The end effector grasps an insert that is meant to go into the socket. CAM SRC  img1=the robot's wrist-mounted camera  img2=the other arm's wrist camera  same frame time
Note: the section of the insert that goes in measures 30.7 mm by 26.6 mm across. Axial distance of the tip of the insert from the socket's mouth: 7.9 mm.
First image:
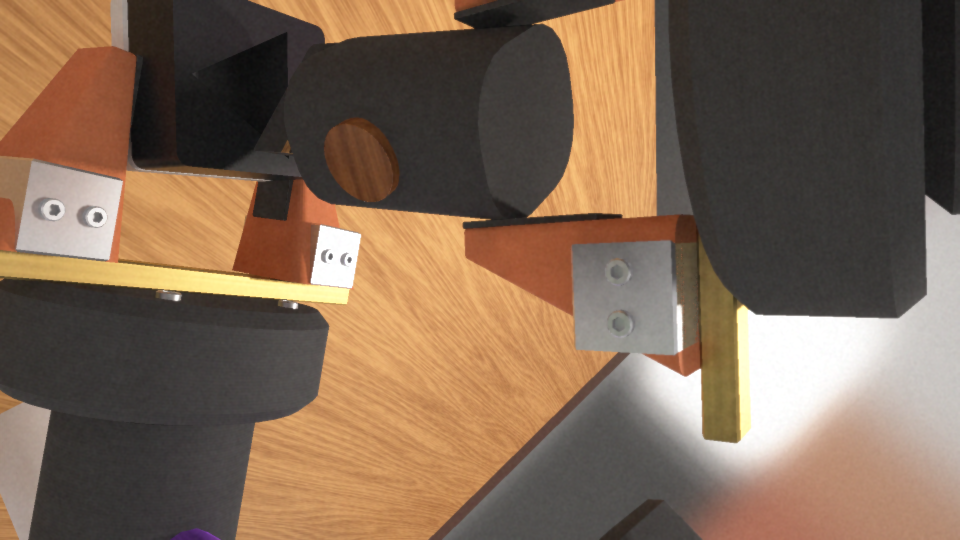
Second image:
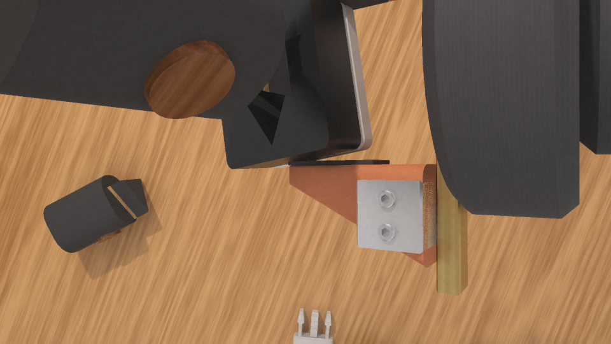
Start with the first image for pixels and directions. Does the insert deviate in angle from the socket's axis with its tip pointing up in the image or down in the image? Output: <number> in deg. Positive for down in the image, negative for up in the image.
-5

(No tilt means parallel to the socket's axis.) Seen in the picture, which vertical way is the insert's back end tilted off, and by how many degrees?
Down, 5°

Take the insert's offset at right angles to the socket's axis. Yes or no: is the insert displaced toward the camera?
No

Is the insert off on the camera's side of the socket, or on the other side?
the other side

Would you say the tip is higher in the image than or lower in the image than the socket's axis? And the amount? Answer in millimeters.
8.4 mm lower

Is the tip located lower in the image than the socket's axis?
yes

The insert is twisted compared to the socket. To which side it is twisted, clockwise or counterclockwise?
Counterclockwise

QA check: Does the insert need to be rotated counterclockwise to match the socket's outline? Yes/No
No
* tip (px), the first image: [304, 120]
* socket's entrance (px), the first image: [259, 89]
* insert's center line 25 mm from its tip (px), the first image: [386, 121]
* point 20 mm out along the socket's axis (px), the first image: [321, 79]
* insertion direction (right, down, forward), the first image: [-0.86, -0.03, 0.51]
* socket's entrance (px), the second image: [263, 83]
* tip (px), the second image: [258, 47]
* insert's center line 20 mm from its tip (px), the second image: [200, 26]
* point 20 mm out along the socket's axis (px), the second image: [207, 72]
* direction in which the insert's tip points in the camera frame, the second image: [0.55, -0.02, 0.83]
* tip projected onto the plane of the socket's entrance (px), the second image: [278, 53]
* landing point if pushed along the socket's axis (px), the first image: [281, 123]

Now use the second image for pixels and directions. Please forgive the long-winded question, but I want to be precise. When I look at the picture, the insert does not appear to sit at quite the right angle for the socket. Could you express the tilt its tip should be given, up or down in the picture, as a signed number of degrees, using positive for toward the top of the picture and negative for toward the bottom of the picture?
+2°
